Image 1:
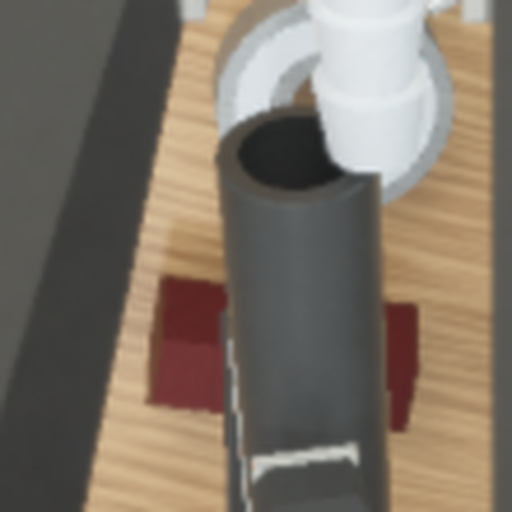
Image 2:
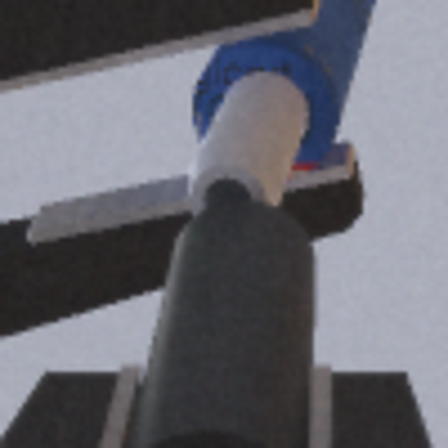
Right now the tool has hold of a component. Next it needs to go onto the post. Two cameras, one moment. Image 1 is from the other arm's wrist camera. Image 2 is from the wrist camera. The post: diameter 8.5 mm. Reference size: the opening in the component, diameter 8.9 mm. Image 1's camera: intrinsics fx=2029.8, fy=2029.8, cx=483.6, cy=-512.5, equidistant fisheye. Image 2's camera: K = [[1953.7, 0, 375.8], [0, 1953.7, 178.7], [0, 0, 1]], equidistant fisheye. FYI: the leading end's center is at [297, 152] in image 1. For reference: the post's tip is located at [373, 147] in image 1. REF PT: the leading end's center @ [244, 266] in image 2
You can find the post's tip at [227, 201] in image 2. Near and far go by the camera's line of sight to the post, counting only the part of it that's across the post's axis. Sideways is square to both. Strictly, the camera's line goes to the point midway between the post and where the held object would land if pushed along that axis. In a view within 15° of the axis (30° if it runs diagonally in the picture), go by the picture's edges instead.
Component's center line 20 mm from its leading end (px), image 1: [308, 337]
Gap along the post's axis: 0.6 mm
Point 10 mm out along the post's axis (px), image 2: [210, 241]
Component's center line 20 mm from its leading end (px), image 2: [231, 358]
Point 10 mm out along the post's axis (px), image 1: [378, 251]
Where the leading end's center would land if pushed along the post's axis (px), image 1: [296, 145]
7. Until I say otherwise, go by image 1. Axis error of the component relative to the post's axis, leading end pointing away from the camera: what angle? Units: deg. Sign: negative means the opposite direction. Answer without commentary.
-5
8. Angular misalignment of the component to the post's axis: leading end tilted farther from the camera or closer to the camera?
Closer
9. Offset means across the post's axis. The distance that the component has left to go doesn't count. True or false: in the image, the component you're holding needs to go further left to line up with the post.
False
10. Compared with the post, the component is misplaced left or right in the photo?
Left
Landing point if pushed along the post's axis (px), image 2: [245, 263]
